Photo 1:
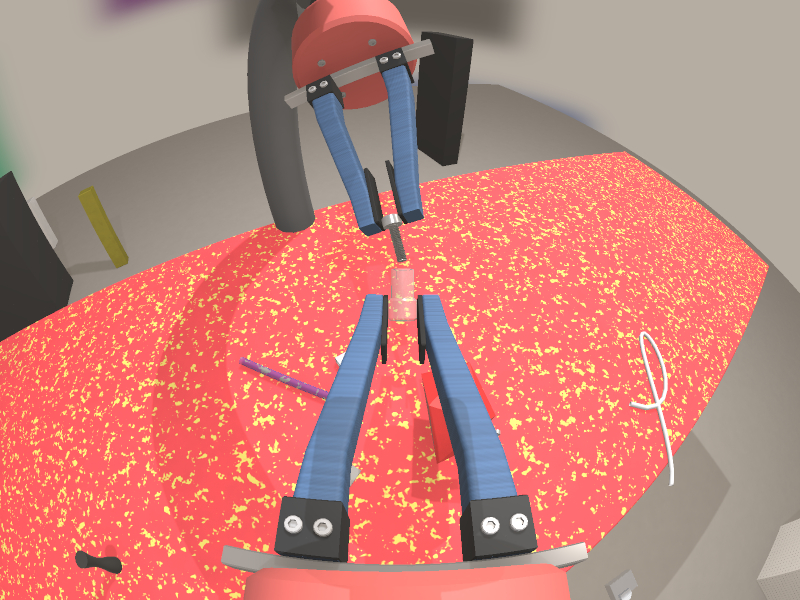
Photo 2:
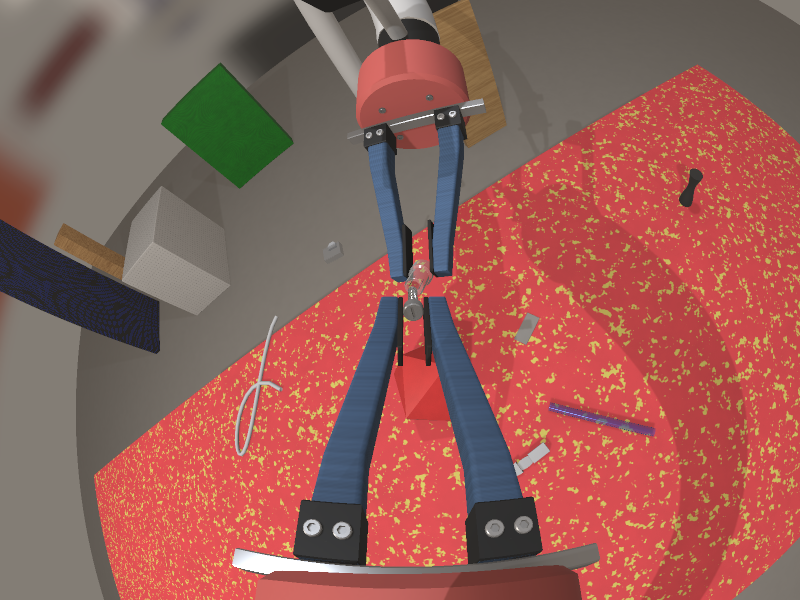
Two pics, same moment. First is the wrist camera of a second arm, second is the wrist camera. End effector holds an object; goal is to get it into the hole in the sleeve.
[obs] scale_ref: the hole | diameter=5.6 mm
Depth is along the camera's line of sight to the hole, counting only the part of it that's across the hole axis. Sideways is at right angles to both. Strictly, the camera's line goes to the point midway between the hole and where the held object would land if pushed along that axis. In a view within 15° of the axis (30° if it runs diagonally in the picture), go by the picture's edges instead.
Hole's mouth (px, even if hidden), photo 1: [402, 269]
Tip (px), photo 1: [402, 261]
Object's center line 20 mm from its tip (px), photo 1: [392, 221]
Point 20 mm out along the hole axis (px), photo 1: [402, 227]
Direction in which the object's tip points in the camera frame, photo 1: [0.25, 0.97, -0.07]
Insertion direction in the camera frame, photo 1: [-0.01, 1.00, -0.01]
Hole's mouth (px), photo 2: [414, 287]
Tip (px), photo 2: [412, 290]
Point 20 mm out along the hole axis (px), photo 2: [404, 305]
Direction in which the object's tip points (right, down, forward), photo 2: [0.01, -0.48, 0.87]
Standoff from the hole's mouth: 4 mm
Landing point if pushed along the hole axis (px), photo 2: [414, 287]
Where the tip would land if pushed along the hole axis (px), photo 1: [402, 269]

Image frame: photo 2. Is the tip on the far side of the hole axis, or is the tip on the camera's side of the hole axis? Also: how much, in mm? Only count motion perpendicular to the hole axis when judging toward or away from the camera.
0 mm
